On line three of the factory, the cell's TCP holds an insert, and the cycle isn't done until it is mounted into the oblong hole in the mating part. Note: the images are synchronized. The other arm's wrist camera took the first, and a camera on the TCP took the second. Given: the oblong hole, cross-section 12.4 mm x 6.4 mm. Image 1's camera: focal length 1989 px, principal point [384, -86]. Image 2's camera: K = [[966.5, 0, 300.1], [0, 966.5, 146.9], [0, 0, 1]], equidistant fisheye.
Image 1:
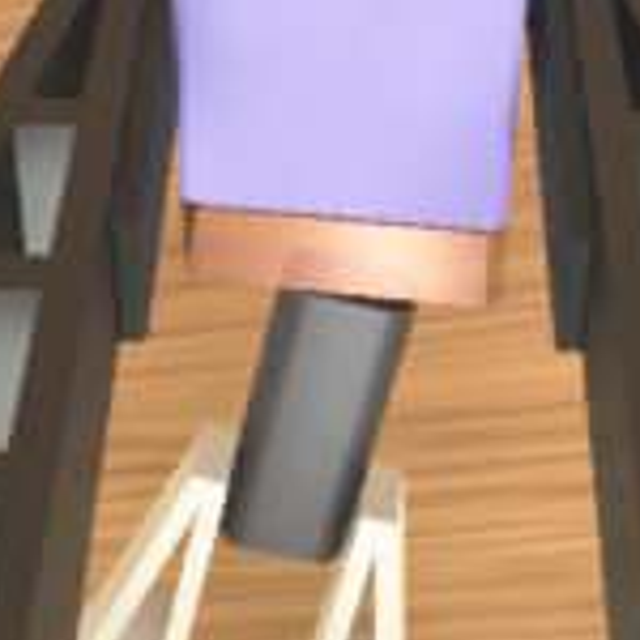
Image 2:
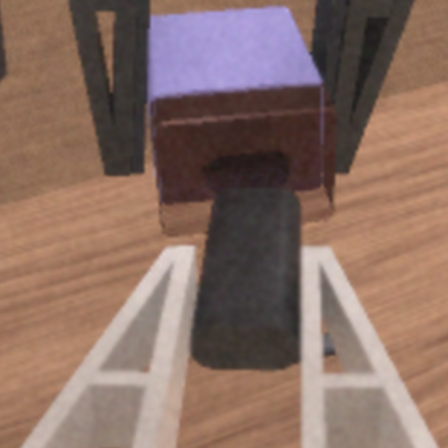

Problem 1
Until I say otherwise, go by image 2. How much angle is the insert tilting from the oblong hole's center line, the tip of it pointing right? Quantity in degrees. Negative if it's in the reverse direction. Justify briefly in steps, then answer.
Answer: Tip at [256, 207]
30 mm back along its center line: [245, 345]
If it were straight, that would be at [299, 364]
The difference has a component of 46.9 px left
At about 9.41 px/mm, that's 46.9 / 9.41 = 5.0 mm
Its tail end leans asin(5.0 / 30) = 10° that way, so its tip points right
Final answer: 10

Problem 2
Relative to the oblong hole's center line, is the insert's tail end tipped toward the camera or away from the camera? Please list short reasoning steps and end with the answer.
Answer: If it were straight, the insert would be seen about 36° from end-on
It's seen about 29° from end-on
Its tail end leans 36 - 29 = 7° toward the camera, so its tip points away from the camera
Final answer: Toward
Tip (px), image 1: [352, 280]
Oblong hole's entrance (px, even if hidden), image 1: [354, 211]
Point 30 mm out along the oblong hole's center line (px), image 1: [348, 455]
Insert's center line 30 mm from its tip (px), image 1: [281, 527]
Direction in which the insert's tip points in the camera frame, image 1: [0.22, -0.84, -0.49]
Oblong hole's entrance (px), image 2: [247, 175]
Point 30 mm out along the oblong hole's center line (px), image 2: [286, 316]
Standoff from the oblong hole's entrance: 7.8 mm
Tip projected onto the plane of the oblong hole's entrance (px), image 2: [247, 175]
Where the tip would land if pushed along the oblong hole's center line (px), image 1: [354, 211]
